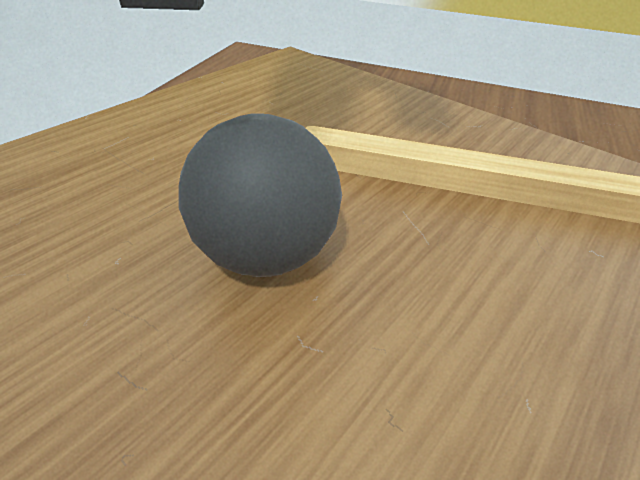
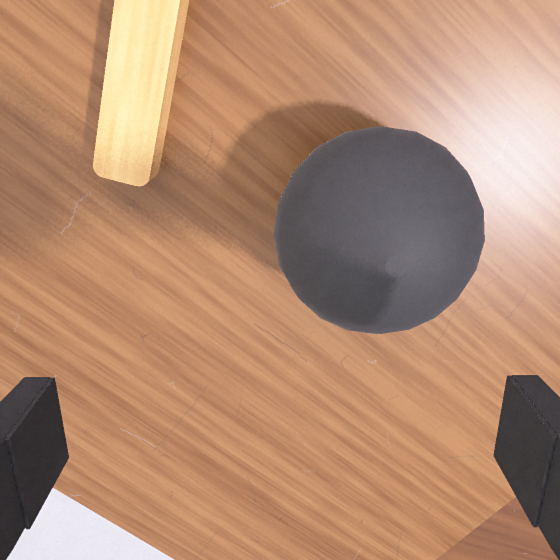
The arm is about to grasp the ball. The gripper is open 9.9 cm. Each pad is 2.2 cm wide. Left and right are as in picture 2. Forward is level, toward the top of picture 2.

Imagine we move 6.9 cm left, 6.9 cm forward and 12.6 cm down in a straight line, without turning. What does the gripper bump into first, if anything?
The ball
